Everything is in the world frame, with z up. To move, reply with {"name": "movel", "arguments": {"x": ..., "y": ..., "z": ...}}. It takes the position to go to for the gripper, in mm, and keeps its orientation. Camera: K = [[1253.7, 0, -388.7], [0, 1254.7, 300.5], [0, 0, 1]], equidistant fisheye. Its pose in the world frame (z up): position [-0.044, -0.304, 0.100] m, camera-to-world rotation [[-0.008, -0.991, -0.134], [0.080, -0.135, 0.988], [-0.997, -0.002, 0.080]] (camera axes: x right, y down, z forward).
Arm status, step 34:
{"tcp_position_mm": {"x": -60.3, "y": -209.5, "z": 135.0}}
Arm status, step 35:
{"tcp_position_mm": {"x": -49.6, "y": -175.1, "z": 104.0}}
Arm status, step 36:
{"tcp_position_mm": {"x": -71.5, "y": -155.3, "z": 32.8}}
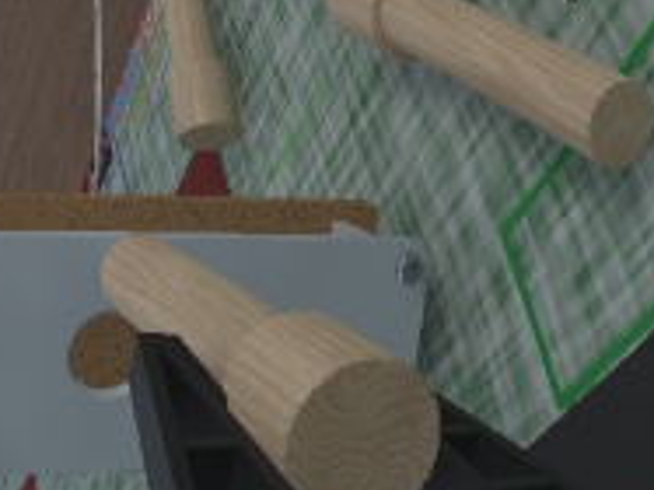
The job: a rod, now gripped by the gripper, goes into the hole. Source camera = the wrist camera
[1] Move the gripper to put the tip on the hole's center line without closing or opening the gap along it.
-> {"name": "movel", "arguments": {"x": -90.1, "y": -153.0, "z": 31.7}}
